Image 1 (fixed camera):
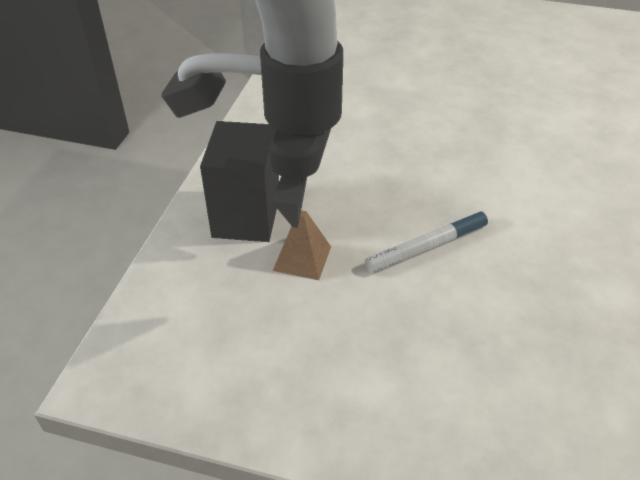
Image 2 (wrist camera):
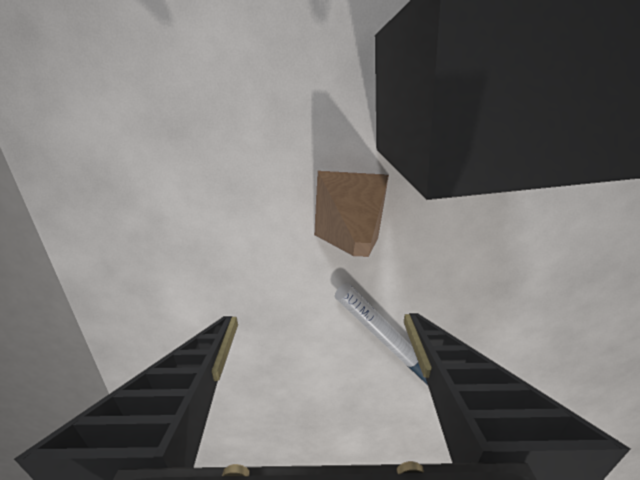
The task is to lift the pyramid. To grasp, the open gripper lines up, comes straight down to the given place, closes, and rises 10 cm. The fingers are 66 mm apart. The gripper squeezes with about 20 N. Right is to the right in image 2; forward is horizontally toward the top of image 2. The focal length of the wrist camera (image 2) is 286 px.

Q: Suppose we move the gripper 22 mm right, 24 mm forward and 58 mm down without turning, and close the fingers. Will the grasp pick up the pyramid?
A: No.

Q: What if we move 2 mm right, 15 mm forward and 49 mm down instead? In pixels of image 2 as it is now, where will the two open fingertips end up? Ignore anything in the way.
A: (261, 232) and (386, 230)

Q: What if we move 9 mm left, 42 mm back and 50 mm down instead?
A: (251, 315) and (358, 313)

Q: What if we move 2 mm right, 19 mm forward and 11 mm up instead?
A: (227, 299) and (424, 296)

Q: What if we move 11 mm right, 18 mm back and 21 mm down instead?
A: (275, 317) and (409, 315)

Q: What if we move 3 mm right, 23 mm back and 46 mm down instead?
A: (268, 294) and (382, 292)

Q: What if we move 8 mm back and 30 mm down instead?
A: (254, 289) and (385, 287)

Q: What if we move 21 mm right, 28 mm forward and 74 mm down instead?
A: (298, 193) and (411, 191)

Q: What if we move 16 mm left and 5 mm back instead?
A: (199, 330) and (361, 328)
